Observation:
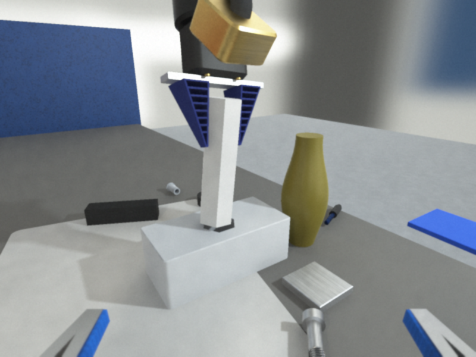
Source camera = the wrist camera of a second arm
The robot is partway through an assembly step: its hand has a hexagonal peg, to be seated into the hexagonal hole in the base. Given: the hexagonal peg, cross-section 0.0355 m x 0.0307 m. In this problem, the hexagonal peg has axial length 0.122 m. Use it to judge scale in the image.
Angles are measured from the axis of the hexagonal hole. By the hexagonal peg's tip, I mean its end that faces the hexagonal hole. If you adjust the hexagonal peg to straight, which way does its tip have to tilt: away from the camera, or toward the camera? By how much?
Away from the camera, 3 degrees

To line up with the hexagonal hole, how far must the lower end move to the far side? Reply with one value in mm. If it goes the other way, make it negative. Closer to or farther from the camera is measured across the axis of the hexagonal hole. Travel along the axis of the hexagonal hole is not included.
-0.4

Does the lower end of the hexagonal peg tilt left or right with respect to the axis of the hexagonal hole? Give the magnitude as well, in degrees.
left, 5°

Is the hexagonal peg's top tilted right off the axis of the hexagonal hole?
yes

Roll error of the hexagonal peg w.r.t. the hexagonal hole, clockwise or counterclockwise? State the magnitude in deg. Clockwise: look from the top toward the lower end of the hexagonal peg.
counterclockwise, 4°

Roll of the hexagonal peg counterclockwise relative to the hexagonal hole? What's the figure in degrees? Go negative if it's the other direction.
4
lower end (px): x=215, y=219
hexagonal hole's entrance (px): x=219, y=223
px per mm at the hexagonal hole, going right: 1.0
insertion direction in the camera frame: [0.00, 0.94, 0.35]
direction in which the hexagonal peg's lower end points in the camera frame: [-0.09, 0.95, 0.29]
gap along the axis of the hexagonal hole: 4.2 mm
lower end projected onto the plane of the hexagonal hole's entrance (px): x=215, y=223
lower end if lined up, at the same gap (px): x=219, y=219
